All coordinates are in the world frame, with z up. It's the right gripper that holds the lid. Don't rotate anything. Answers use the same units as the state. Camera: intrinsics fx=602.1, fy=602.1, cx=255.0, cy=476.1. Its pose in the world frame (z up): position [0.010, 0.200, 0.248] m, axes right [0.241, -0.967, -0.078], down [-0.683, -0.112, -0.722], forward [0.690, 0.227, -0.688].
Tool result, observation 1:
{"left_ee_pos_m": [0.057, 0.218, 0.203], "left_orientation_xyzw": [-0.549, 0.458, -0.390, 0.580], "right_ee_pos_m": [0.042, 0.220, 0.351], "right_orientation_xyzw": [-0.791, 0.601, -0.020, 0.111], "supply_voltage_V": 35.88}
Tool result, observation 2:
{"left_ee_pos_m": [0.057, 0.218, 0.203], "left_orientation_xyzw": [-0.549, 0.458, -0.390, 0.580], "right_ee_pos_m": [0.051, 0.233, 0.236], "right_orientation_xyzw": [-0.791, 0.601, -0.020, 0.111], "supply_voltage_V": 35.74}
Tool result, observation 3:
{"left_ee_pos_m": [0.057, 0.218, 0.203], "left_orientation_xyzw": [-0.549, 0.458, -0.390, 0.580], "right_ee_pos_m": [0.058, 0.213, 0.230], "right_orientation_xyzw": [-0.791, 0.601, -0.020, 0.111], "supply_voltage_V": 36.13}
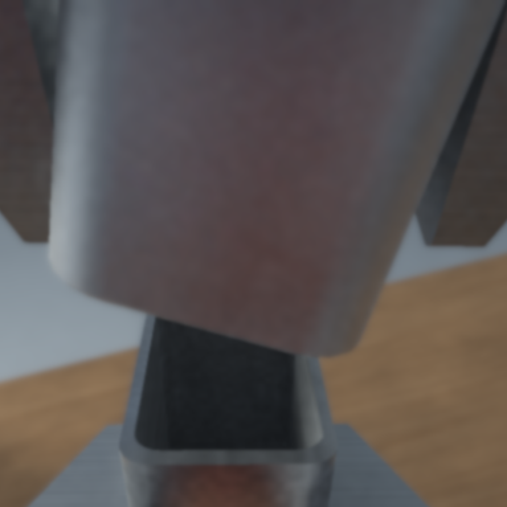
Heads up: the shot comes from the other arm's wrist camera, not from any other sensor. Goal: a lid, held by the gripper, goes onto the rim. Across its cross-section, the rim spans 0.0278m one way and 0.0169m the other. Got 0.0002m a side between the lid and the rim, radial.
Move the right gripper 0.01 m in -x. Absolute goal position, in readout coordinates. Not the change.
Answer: [0.048, 0.213, 0.230]
